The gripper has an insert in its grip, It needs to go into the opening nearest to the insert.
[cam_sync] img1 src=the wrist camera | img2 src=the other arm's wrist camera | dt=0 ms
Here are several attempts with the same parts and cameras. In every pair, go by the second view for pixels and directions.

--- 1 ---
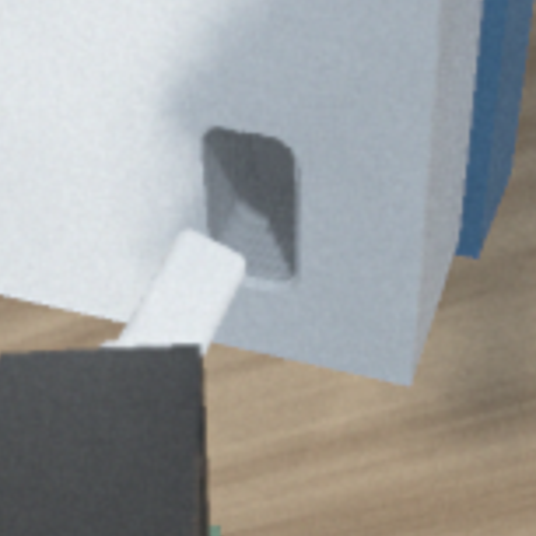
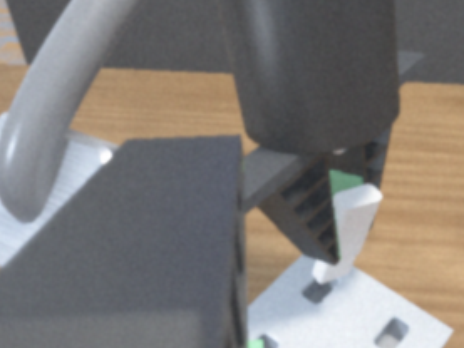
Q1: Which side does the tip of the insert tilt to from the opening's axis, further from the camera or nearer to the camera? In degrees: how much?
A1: 1.5 degrees nearer
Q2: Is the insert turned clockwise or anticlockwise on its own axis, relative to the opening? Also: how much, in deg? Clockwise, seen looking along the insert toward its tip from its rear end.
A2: 23.0 degrees clockwise
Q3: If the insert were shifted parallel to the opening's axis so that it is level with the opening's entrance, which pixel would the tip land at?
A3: (327, 286)

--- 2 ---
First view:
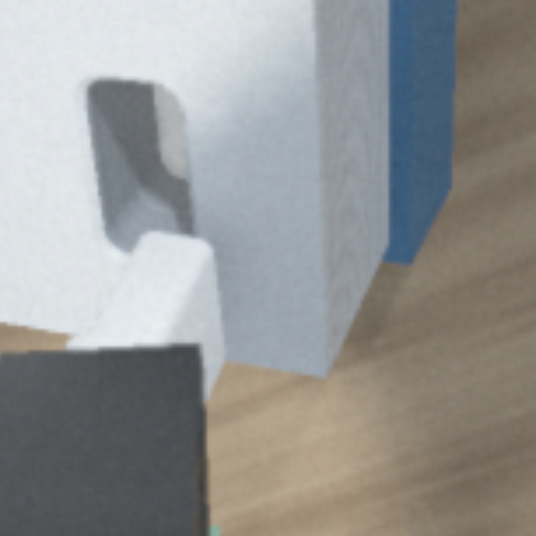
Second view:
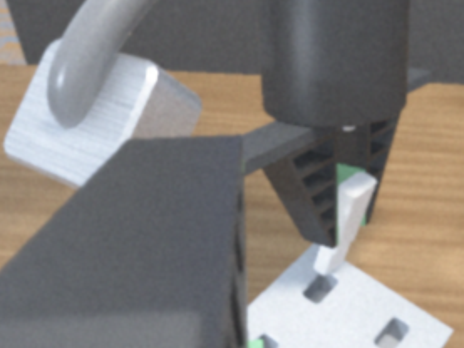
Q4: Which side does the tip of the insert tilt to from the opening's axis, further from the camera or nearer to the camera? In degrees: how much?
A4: 7.5 degrees nearer
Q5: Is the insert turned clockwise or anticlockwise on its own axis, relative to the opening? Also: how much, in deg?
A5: 2.6 degrees clockwise
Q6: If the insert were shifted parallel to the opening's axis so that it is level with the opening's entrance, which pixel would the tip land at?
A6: (328, 266)

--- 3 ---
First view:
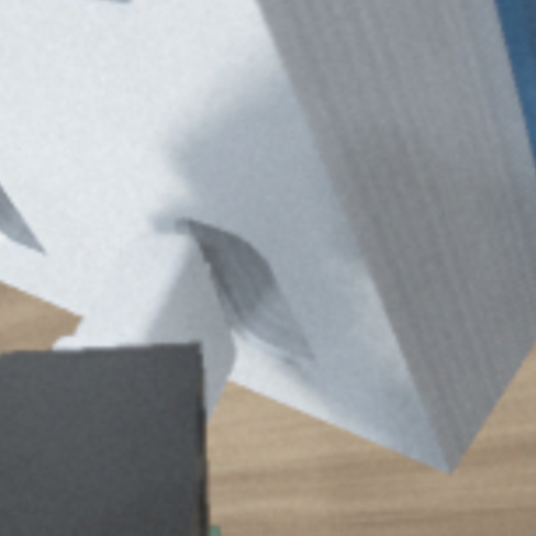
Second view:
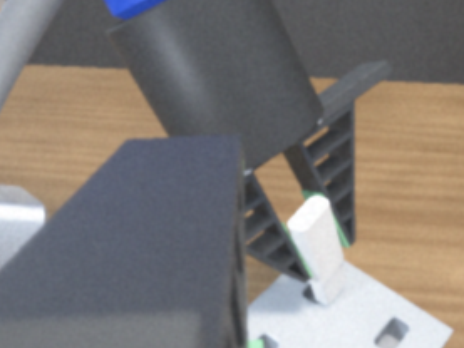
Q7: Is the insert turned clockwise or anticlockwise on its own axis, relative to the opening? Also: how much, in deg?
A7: 0.4 degrees clockwise
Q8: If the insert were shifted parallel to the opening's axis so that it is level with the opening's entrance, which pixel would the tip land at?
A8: (331, 293)
